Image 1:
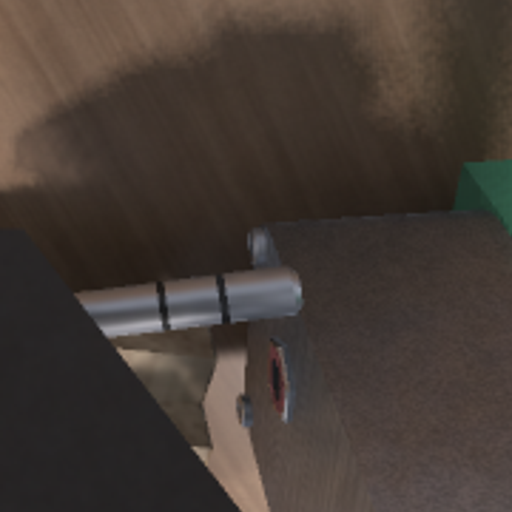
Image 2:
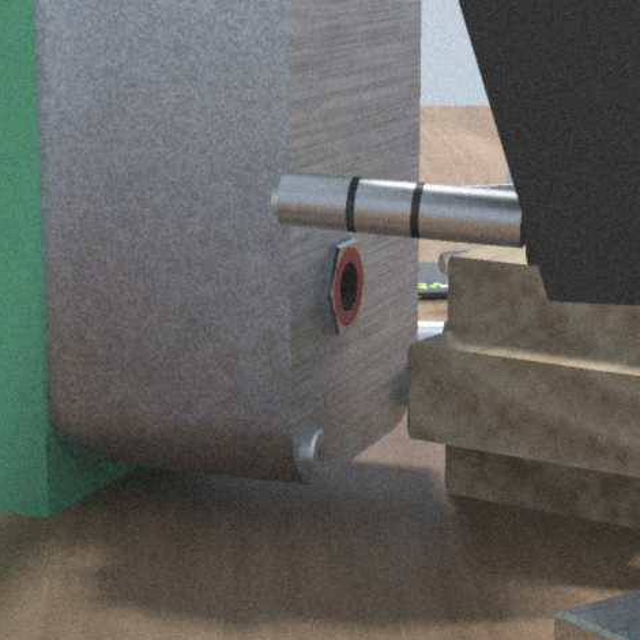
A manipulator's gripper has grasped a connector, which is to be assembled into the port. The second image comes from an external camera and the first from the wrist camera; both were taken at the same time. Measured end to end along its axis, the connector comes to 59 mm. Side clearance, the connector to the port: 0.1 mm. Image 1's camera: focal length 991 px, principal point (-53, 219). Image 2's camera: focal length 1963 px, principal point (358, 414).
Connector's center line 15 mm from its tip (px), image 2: (402, 209)
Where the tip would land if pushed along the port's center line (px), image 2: (252, 195)
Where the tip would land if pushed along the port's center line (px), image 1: (323, 287)
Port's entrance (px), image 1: (276, 379)
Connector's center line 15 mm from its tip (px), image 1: (179, 304)
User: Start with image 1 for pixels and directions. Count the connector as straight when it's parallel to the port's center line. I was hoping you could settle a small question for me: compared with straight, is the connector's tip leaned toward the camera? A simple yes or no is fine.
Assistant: Yes
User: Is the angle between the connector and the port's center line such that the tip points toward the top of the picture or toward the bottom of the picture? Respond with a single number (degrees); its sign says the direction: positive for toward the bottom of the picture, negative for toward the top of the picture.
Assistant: -4
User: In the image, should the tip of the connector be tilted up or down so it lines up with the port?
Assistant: down
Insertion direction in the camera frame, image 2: [-0.94, -0.09, 0.34]
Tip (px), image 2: (276, 197)
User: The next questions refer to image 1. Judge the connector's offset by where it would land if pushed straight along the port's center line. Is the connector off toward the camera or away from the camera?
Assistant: toward the camera
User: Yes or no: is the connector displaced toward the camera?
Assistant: Yes
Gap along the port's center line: 3.0 mm
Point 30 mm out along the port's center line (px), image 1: (85, 389)
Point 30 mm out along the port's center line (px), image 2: (567, 302)
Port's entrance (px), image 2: (348, 286)
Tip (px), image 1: (299, 289)
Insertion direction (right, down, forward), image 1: [0.99, -0.07, -0.10]
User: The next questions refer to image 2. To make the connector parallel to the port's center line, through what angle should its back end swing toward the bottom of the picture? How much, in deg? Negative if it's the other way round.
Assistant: -2
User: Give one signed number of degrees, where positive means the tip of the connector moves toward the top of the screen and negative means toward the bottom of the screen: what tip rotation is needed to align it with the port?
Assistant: -2
